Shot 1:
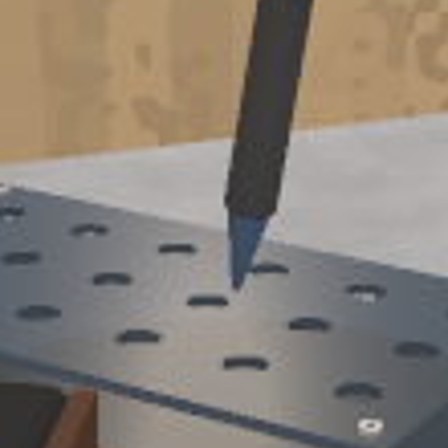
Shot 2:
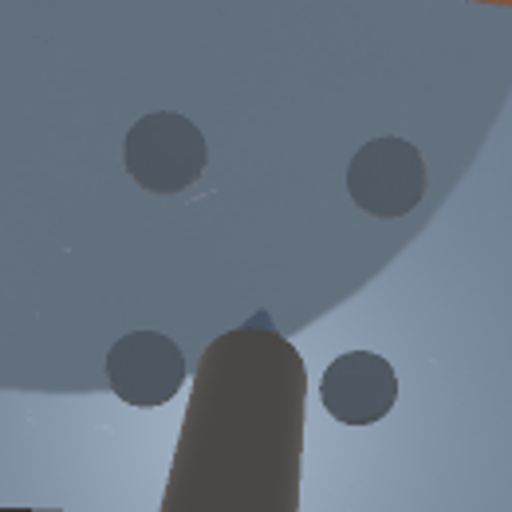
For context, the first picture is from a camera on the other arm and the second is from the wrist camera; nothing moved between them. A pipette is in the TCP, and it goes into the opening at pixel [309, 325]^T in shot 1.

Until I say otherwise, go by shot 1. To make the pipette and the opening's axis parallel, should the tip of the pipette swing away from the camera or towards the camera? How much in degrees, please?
3° away
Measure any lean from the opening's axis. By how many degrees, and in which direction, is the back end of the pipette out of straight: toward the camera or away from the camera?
3°, away from the camera
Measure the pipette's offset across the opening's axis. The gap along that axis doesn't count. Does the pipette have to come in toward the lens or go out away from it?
out
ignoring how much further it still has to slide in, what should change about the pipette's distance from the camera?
make it farther
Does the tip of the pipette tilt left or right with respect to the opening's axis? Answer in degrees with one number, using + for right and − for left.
-8
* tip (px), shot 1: x=235, y=289
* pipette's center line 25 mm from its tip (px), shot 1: x=258, y=160
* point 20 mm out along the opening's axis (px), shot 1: x=312, y=225
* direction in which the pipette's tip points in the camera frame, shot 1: [-0.19, 0.96, 0.22]
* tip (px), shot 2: x=261, y=316
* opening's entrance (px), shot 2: x=145, y=369
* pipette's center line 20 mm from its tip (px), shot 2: x=248, y=397
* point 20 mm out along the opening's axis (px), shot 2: x=138, y=431
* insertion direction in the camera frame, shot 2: [-0.10, -0.28, 0.96]
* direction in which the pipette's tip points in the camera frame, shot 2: [0.01, -0.38, 0.93]
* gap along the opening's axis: 7.7 mm
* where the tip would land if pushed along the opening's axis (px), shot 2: x=258, y=298
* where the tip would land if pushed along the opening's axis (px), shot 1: x=235, y=327
